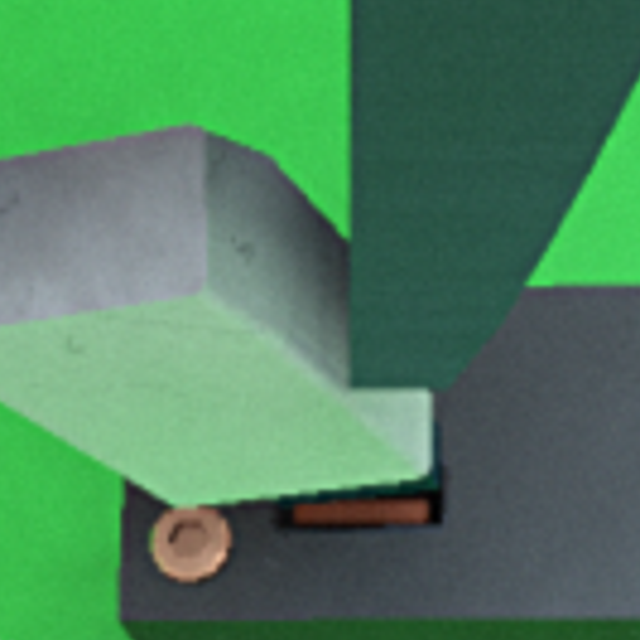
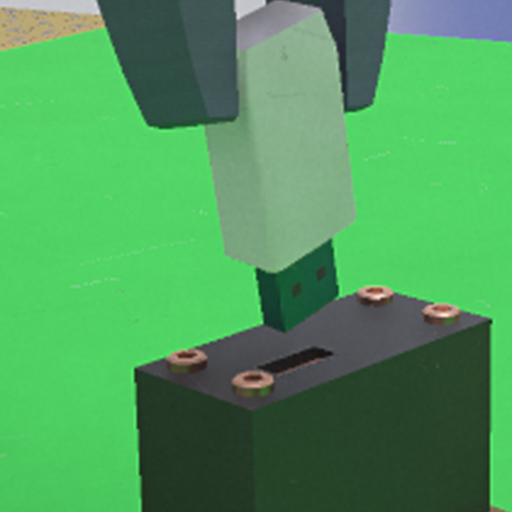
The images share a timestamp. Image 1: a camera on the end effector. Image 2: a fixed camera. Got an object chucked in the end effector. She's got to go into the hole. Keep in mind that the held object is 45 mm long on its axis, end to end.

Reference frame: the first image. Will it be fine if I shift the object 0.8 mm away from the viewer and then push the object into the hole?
Not yet. Tilt the object's back end 14° to the right, pivoting on its tip. Then make that move, and slide it straight in.
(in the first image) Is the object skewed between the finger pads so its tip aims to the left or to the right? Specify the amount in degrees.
right, 20°
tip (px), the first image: (358,466)
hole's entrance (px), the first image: (360,495)
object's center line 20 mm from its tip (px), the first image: (251,379)
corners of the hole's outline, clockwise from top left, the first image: (278,465), (445,463), (443,526), (276,528)
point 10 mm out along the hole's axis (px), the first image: (346,444)
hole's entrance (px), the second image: (296,360)
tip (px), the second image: (301,311)
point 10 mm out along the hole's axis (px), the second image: (295,295)
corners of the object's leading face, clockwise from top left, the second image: (262,325), (317,288), (340,296), (285,334)
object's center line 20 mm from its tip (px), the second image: (284,189)
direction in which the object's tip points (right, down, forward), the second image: [0.13, 0.86, 0.49]
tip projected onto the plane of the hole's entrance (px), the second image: (303,360)
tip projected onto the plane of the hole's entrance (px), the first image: (369,504)
